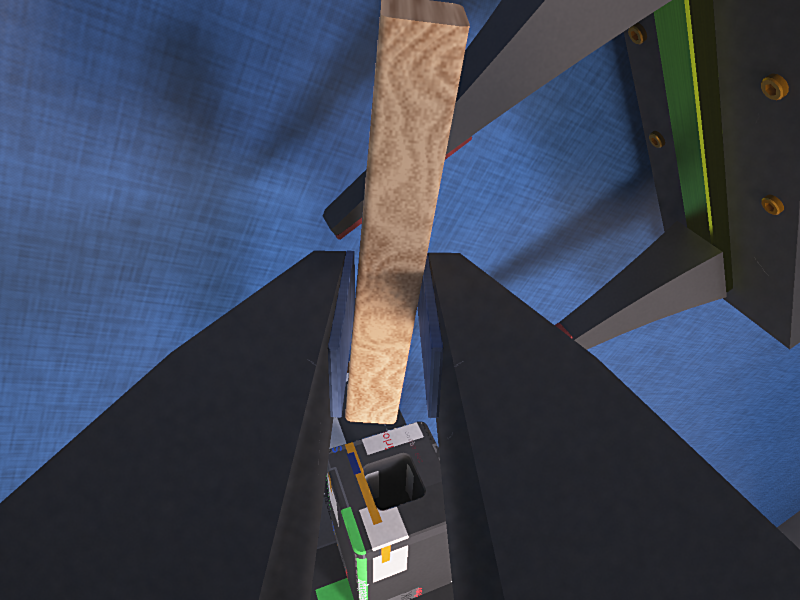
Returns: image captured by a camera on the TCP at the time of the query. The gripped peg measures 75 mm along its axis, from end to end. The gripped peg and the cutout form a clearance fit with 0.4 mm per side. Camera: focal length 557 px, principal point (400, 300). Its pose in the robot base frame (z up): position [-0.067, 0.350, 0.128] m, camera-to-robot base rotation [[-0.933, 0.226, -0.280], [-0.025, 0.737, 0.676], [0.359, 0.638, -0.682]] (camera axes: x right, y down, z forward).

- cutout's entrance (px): (393, 480)
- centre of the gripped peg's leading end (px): (371, 402)
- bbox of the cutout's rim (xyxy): [361, 452, 426, 511]
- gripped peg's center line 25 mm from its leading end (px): (383, 314)
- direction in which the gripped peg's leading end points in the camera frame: [-0.12, 0.75, 0.65]
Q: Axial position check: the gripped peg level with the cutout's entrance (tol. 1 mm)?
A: no
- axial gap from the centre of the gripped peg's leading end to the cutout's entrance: 18 mm
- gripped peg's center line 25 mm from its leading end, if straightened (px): (370, 316)
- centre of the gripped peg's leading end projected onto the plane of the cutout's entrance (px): (372, 449)
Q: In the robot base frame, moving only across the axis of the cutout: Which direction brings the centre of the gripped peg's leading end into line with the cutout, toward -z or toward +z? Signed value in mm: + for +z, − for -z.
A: +9
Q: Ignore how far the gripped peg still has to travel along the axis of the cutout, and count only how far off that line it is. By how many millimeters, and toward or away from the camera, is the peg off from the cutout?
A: 8 mm away from the camera.
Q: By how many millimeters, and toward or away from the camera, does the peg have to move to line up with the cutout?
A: 8 mm toward the camera.
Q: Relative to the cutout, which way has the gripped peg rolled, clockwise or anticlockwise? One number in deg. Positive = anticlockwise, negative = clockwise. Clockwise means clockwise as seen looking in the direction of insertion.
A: -21
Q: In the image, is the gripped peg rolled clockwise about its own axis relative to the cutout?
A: yes
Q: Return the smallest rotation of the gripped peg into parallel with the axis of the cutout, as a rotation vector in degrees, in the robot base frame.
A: [0, 0, 6]
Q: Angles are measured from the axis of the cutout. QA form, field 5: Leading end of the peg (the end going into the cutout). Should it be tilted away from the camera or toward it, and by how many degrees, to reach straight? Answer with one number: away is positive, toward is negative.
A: 2°
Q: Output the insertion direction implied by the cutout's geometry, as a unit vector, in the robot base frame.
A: [0.00, 1.00, 0.00]
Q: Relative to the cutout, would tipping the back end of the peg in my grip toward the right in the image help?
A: No
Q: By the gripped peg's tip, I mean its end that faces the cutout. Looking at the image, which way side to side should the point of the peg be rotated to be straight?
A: Right
